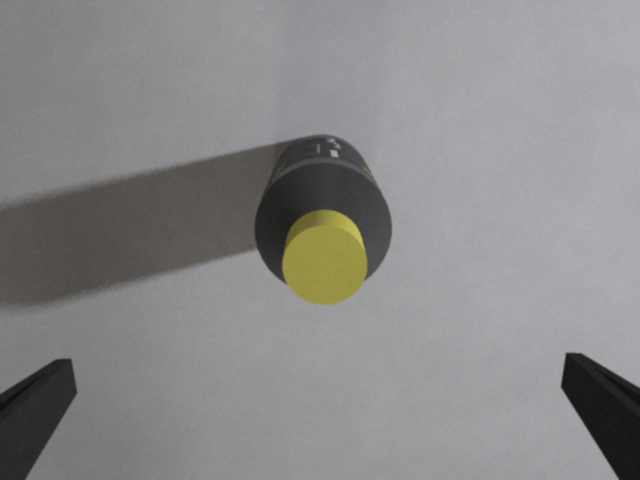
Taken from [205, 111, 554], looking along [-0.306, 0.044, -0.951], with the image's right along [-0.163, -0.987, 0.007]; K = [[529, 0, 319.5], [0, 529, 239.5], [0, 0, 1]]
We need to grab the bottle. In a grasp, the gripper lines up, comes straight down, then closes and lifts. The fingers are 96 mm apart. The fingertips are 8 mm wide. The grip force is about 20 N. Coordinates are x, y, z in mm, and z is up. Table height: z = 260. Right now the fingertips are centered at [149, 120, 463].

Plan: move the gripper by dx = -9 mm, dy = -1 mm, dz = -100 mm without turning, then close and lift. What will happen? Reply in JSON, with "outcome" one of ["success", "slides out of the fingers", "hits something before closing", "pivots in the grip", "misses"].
{"outcome": "success"}

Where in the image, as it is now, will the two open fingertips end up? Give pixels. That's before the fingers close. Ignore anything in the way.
[198, 249] and [450, 246]

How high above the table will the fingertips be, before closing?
103 mm
